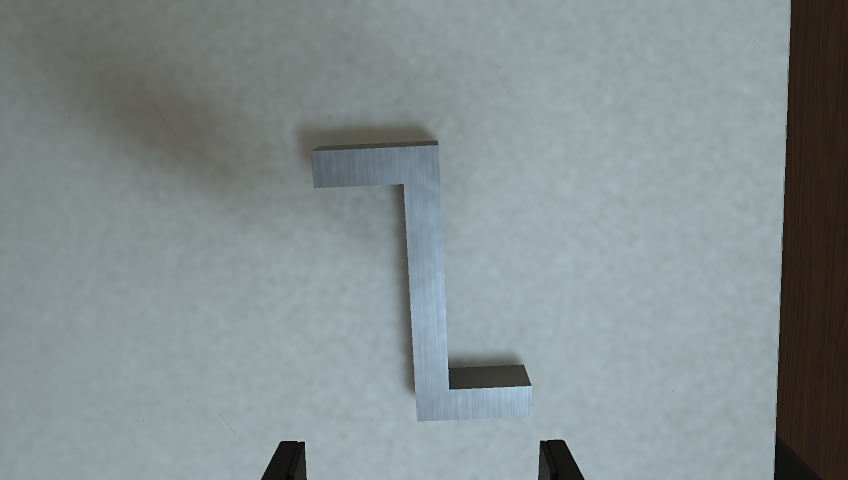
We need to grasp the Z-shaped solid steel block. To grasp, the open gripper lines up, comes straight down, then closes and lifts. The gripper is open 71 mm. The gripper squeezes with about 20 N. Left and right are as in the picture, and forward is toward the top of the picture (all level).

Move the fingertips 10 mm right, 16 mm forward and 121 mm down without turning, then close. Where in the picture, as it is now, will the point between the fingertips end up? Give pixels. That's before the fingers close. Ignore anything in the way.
(442, 284)

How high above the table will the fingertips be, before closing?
19 mm

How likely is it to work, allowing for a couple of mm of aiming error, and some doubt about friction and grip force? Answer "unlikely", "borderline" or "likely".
likely

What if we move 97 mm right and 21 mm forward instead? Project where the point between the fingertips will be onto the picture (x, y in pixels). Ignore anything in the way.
(749, 398)

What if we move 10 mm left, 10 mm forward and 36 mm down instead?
(393, 375)

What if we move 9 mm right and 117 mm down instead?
(441, 319)

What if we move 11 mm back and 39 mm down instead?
(422, 423)

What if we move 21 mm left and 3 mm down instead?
(353, 455)

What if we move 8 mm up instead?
(422, 476)

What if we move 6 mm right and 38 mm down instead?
(439, 398)
